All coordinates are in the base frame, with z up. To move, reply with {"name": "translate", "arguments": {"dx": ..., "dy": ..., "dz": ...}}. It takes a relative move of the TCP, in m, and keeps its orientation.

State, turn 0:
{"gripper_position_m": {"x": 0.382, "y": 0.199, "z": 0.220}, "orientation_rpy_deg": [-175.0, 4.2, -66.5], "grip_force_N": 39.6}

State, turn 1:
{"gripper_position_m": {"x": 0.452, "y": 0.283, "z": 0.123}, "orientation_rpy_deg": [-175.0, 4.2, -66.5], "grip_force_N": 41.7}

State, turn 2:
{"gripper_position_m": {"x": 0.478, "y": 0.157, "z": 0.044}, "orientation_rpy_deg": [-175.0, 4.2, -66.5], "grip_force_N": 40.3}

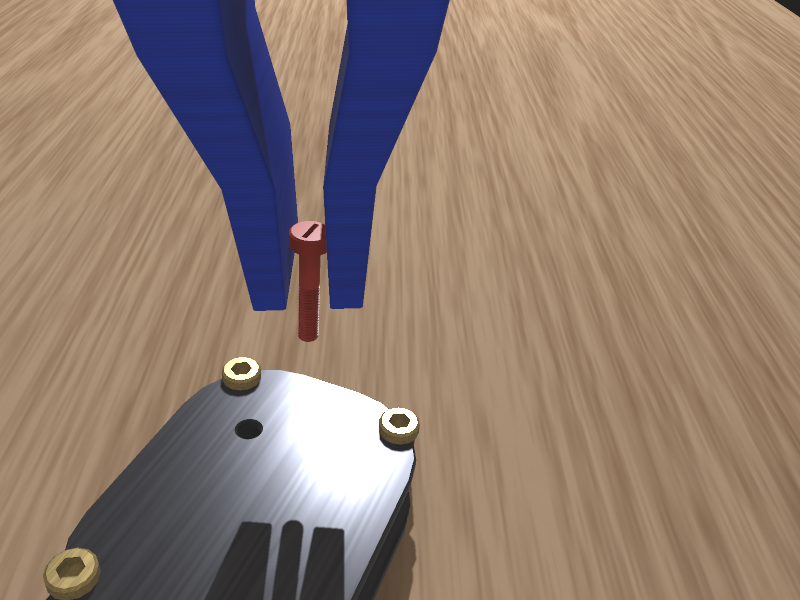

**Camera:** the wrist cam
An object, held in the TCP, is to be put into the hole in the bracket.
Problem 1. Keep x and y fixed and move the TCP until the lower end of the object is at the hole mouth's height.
{"name": "translate", "arguments": {"dx": 0.000, "dy": 0.000, "dz": -0.019}}
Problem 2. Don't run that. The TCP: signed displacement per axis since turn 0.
{"x": 0.096, "y": -0.042, "z": -0.176}
